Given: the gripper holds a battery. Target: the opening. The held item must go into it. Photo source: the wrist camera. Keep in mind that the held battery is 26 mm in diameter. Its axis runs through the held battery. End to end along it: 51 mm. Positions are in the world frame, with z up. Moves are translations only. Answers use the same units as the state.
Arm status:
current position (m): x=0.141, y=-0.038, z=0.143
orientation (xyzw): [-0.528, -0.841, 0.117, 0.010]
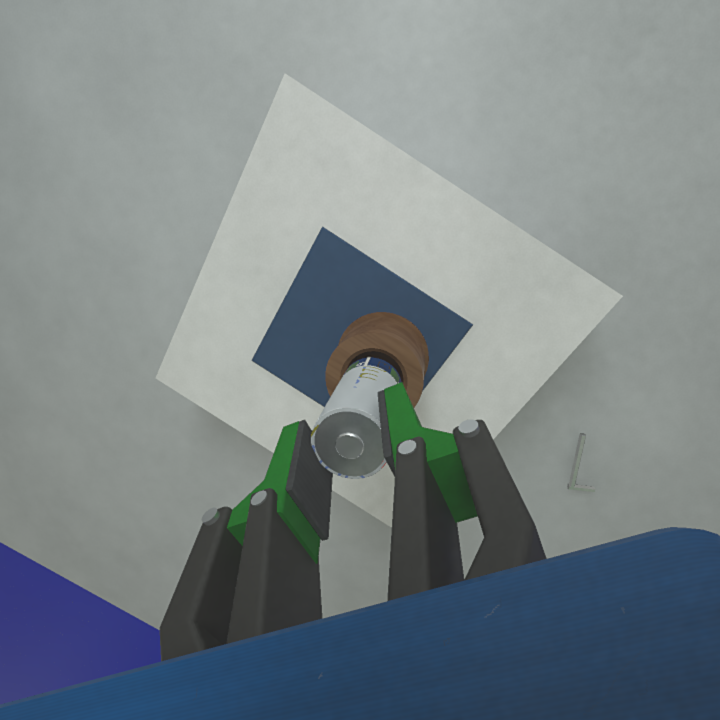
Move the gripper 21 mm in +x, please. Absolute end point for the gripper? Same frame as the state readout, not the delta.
x=0.162, y=-0.038, z=0.143
